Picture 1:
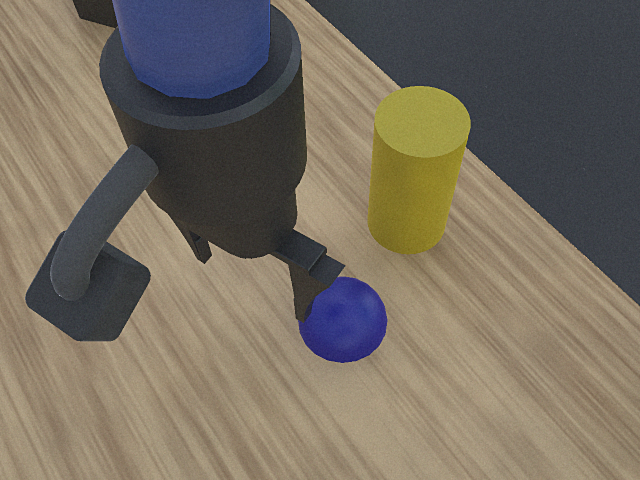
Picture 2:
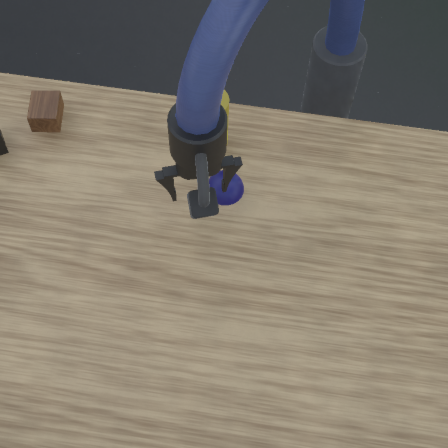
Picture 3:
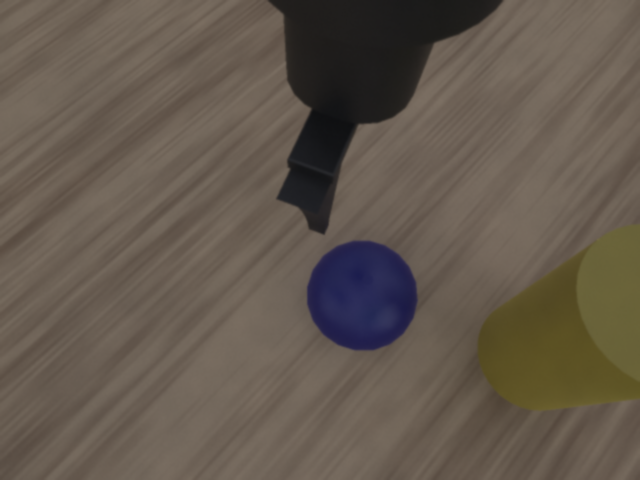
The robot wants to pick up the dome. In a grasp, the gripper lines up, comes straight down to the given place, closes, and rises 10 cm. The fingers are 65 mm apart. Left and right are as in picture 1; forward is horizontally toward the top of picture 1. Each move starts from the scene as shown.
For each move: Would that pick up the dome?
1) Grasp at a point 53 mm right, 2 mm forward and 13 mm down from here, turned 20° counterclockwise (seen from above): No
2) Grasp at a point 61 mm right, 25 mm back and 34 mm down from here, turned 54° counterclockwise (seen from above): No
